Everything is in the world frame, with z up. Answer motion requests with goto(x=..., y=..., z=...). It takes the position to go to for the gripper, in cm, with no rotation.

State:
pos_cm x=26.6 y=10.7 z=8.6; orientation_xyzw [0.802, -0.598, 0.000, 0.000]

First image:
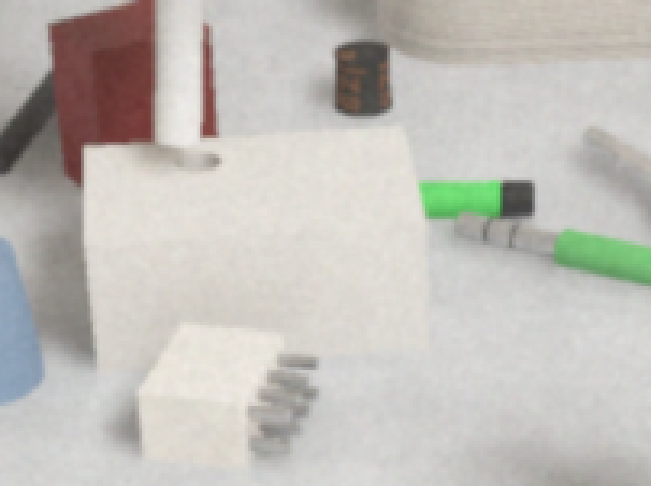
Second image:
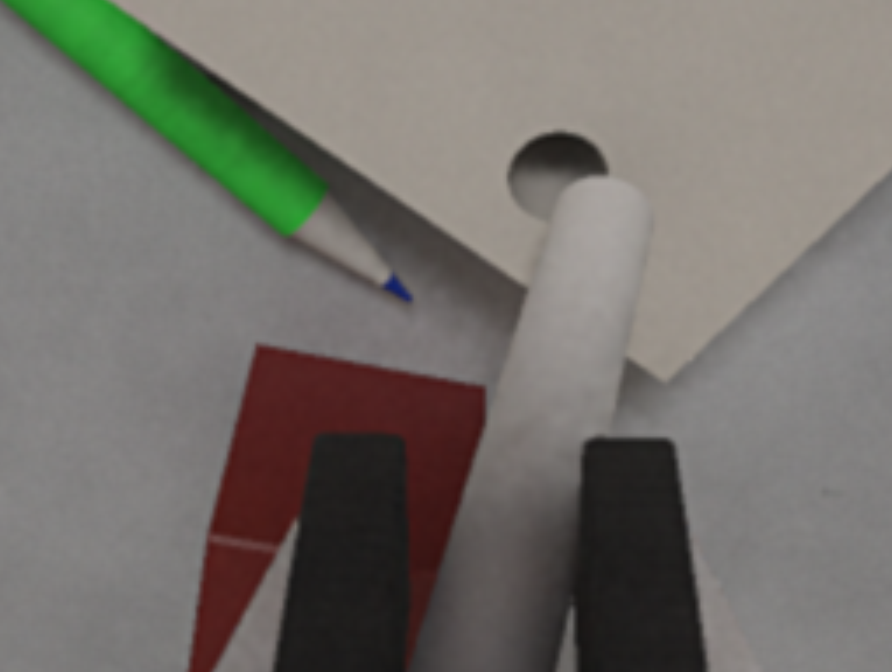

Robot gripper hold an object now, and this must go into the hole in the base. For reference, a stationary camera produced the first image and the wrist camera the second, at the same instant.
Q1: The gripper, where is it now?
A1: x=26.6 y=10.7 z=8.6
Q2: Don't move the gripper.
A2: goto(x=26.6, y=10.7, z=8.6)
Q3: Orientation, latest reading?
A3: [0.802, -0.598, 0.000, 0.000]
